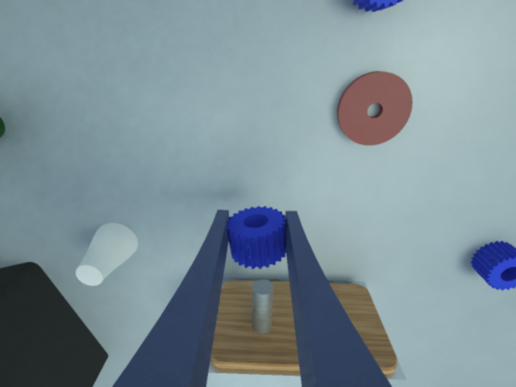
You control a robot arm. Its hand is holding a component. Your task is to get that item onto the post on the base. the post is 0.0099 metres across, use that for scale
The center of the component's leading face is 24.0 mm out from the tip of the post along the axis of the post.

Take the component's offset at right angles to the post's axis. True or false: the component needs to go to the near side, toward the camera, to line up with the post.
False

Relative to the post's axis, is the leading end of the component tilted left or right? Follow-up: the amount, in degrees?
7° right

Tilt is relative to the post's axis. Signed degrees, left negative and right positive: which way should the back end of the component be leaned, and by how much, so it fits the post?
+7°

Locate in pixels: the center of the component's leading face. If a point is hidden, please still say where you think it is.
(259, 249)

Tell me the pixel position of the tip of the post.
(262, 286)

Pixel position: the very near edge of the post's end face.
(262, 294)

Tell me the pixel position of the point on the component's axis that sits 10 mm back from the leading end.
(256, 229)

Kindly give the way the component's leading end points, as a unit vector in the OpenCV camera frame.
[0.11, 0.89, 0.44]

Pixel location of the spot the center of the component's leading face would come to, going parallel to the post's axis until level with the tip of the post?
(258, 292)

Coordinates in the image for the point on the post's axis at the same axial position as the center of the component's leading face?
(263, 244)
